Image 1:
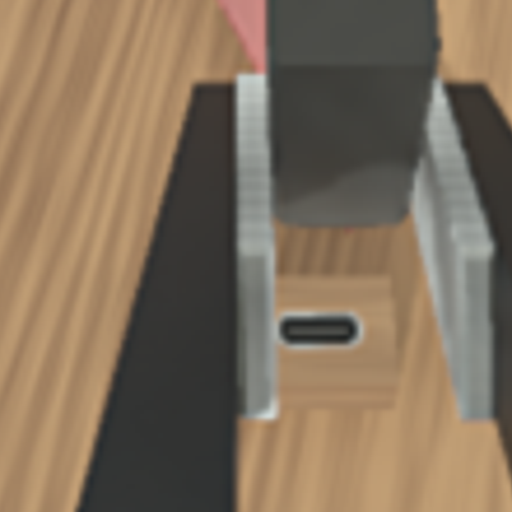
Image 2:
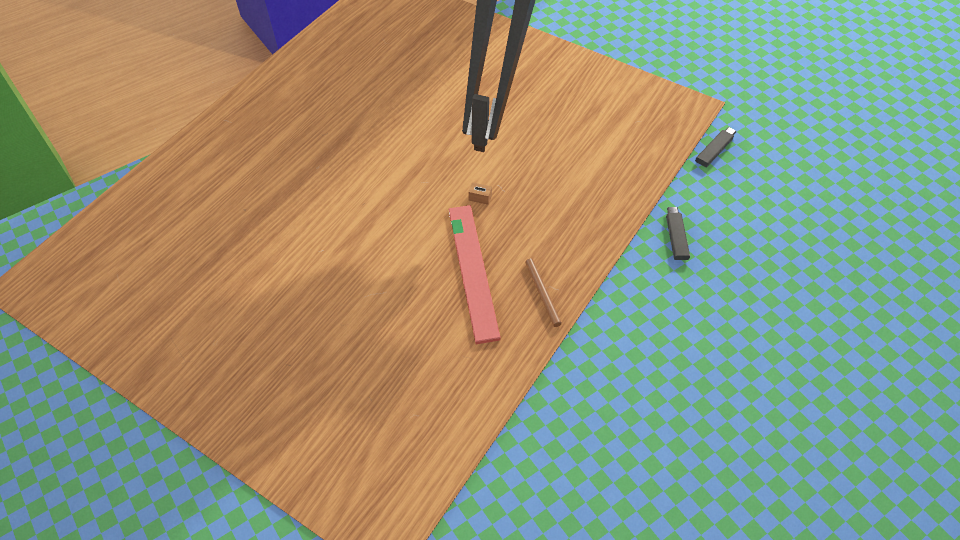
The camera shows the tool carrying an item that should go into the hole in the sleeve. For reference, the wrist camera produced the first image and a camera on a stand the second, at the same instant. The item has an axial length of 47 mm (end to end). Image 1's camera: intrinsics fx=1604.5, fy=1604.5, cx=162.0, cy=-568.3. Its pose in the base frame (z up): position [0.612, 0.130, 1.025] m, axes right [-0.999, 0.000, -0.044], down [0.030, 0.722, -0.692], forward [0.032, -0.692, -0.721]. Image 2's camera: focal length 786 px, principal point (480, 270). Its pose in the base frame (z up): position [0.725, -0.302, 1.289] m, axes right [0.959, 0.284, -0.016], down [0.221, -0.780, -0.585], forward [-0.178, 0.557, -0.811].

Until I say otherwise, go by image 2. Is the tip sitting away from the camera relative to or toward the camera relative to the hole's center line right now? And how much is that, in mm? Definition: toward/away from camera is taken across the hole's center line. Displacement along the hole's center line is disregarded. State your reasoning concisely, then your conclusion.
Image 2: tip at (479, 150), hole at (480, 189)
Image 1: tip at (337, 213), hole at (318, 329)
Let g be the gap along the axis, d the offset away from image 2's camera, and s the offset to the right in image 2
s ≈ 0.0 mm
In image 2 it looks 27.9 mm out along the axis: 0.66 g + 0.75 d = 27.9
In image 1 it looks 9.0 mm out along the axis: 0.25 g - 0.86 d - 0.44 s = 9.0
Solving: g = 40.7 mm, d = 1.4 mm
So: away, 1.4 mm
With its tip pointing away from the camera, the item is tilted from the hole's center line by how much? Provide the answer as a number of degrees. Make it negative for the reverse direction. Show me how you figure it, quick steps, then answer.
If it were straight, the item would be seen about 44° from end-on
It's seen about 48° from end-on
Its top leans 48 - 44 = 4° away from the camera, so its tip points toward the camera
So: -4
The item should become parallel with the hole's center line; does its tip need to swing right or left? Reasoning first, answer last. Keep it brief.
Tip at (479, 150)
30 mm back along its center line: (480, 117)
If it were straight, that would be at (478, 119)
The difference has a component of 1.8 px right
At about 1.44 px/mm, that's 1.8 / 1.44 = 1.2 mm
Its top leans asin(1.2 / 30) = 2° that way, so its tip points left
So: right
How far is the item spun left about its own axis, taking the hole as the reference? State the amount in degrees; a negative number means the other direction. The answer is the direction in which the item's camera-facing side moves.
1
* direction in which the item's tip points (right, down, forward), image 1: [0.06, 0.63, 0.77]
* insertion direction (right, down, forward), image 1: [0.04, 0.69, 0.72]
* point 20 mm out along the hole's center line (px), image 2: (479, 171)
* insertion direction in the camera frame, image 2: [0.02, 0.58, 0.81]
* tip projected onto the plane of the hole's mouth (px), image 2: (480, 187)
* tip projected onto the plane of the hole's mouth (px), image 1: (324, 344)
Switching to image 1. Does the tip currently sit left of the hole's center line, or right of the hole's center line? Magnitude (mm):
right, 0.5 mm
